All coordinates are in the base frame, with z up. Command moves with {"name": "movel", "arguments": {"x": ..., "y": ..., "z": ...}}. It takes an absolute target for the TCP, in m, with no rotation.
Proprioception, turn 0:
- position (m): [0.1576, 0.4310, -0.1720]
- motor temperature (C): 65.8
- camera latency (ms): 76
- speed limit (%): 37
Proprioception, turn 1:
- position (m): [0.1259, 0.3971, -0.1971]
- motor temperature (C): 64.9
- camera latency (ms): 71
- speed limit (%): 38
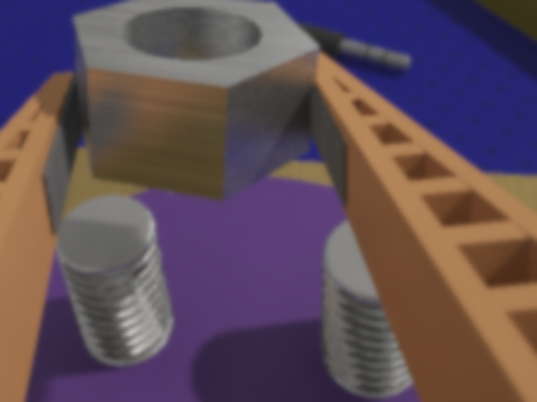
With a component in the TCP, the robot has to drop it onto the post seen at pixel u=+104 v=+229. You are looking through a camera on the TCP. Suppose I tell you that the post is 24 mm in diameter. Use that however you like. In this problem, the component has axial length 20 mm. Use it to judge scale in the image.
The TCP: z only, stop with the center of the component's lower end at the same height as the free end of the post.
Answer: {"name": "movel", "arguments": {"x": 0.1259, "y": 0.3971, "z": -0.2357}}
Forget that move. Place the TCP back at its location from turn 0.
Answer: {"name": "movel", "arguments": {"x": 0.1576, "y": 0.4310, "z": -0.1720}}
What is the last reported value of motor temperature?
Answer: 64.9 C
